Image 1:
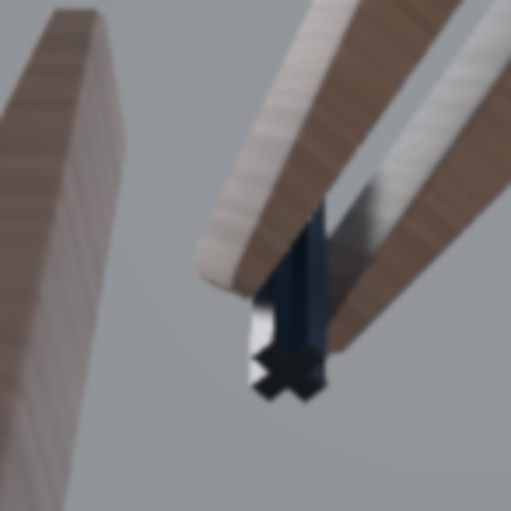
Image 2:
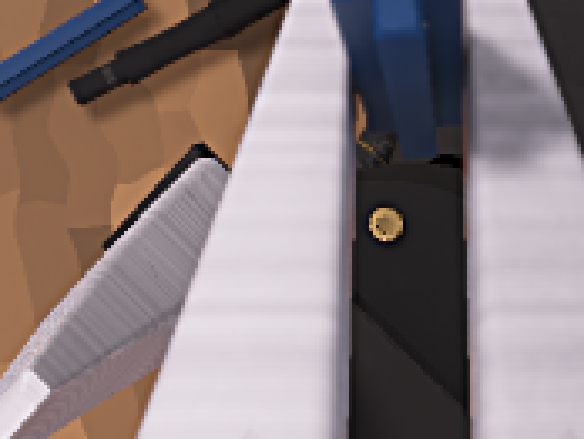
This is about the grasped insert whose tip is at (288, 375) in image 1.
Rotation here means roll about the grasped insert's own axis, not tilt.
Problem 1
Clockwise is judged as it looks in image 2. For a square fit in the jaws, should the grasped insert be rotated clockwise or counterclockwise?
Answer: clockwise
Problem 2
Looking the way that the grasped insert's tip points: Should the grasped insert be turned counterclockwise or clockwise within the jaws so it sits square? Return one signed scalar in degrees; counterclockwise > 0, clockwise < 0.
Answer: -6
